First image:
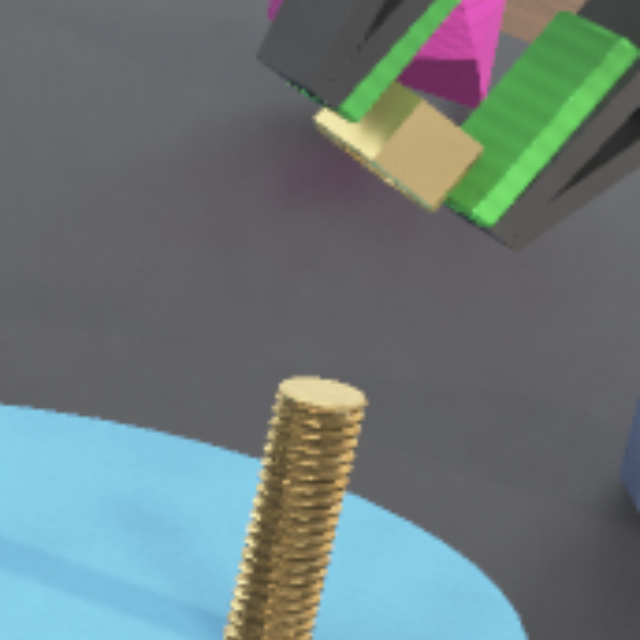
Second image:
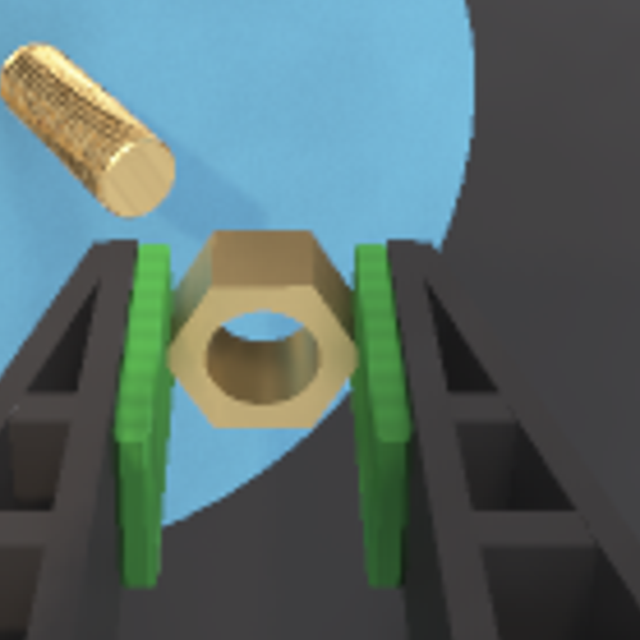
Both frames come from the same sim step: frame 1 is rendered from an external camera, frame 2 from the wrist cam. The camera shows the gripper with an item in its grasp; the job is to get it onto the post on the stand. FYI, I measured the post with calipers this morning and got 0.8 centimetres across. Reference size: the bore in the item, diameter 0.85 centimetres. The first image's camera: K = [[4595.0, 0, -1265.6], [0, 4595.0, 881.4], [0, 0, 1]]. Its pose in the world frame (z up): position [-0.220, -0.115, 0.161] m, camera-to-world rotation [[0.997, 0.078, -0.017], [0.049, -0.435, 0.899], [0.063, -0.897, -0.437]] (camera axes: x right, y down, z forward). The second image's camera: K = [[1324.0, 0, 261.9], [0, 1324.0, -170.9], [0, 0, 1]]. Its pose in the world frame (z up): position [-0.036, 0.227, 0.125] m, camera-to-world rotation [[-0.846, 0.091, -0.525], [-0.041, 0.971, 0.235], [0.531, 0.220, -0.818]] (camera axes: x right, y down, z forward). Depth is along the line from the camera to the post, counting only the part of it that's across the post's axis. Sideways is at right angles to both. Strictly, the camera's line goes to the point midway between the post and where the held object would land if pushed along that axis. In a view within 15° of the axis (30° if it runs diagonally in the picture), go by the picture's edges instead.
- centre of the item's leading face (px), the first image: (372, 168)
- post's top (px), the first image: (322, 391)
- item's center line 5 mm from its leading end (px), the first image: (411, 123)
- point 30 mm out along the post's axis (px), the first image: (395, 69)
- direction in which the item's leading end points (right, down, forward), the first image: [-0.58, 0.76, 0.28]
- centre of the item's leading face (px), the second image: (262, 297)
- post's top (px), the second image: (140, 179)
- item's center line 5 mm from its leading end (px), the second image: (262, 341)
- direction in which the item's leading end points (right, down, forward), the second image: [0.00, -0.34, 0.94]
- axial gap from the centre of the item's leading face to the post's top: 20.9 mm
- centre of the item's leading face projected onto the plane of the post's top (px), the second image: (140, 180)
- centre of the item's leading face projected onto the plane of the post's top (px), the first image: (322, 391)
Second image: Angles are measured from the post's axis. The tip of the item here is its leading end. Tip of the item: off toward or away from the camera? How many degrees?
Away, 17°
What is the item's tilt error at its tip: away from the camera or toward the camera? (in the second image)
The tip is off by 17° away from the camera.
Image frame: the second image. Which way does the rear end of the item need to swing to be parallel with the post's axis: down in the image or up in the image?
up
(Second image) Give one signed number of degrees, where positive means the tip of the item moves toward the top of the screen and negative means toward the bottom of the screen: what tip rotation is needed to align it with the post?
-28
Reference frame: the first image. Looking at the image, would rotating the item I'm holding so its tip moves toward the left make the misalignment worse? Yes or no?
Yes
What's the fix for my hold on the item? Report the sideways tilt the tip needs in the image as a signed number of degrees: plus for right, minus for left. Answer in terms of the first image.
28°
